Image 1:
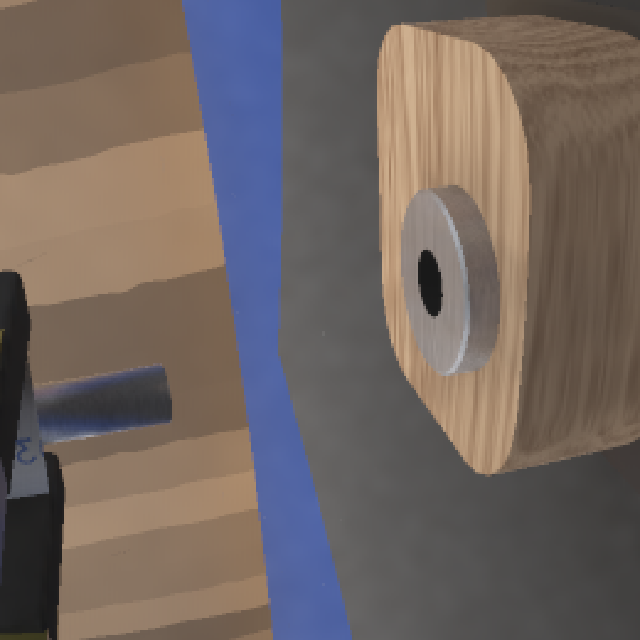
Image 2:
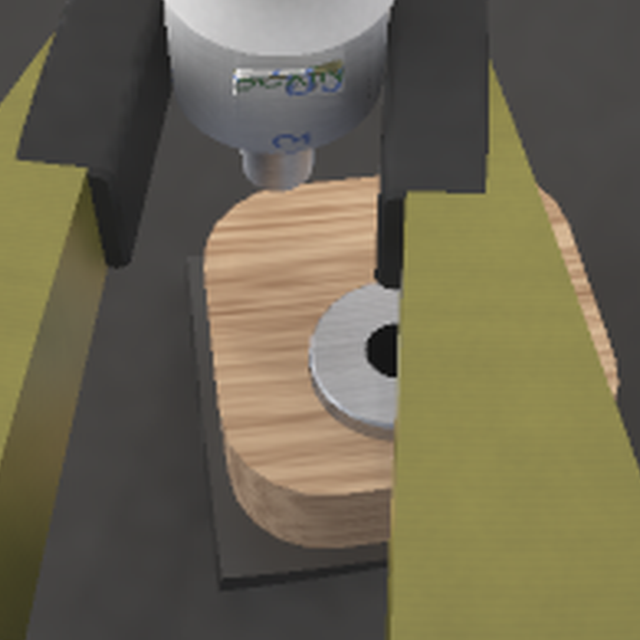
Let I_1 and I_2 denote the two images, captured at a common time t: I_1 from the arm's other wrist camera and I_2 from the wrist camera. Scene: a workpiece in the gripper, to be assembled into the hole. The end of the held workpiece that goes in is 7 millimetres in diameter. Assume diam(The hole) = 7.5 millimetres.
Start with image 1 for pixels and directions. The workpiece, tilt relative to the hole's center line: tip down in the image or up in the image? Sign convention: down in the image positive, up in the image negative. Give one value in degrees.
-3

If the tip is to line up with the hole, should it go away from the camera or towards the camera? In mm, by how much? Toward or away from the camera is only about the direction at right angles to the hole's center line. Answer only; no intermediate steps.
11.6 mm towards

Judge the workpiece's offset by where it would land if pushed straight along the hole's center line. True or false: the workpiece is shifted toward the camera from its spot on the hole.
False

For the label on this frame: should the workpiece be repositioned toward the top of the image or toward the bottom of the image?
Top

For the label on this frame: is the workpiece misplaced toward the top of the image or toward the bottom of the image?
Bottom

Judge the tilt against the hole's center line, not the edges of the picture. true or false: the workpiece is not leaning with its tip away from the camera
false

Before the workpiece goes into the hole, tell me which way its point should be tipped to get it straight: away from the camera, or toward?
Toward
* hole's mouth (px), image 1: (429, 283)
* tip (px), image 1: (166, 393)
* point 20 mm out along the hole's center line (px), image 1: (251, 308)
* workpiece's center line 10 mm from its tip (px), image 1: (81, 407)
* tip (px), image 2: (277, 163)
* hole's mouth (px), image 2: (397, 350)
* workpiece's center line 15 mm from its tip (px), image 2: (277, 78)
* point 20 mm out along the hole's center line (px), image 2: (407, 257)
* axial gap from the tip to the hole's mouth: 29.5 mm
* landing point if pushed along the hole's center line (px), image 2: (282, 313)
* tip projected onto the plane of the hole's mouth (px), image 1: (407, 358)
